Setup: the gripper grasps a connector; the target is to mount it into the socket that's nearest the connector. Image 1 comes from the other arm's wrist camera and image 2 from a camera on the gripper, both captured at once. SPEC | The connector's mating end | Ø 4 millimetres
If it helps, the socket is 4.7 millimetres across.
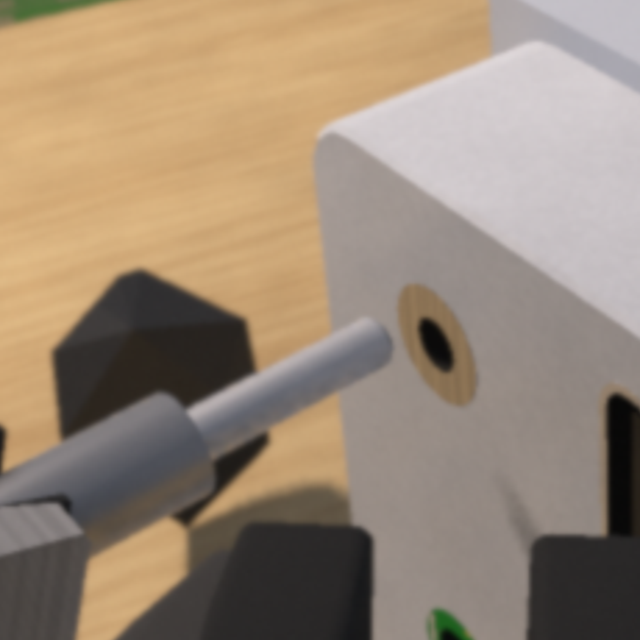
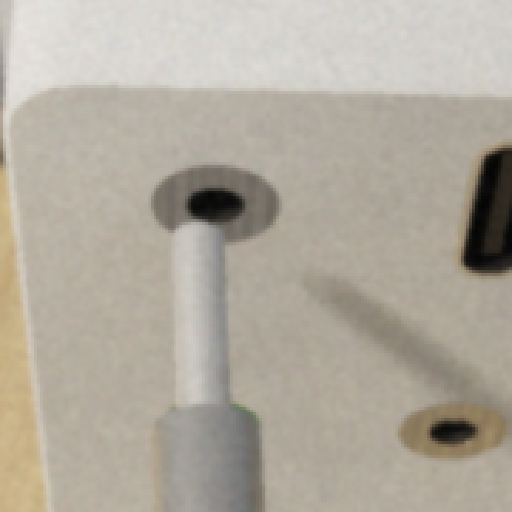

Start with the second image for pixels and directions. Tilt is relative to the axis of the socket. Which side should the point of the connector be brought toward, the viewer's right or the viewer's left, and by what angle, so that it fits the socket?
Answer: The viewer's right, 3.3°
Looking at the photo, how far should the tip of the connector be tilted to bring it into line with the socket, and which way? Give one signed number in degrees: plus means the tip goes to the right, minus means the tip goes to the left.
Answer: 3.3°
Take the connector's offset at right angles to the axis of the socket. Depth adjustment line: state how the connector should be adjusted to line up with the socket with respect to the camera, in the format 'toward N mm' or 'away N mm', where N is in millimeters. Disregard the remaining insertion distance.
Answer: away 2 mm
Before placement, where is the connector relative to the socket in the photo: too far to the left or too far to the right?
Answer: It's too far to the left.
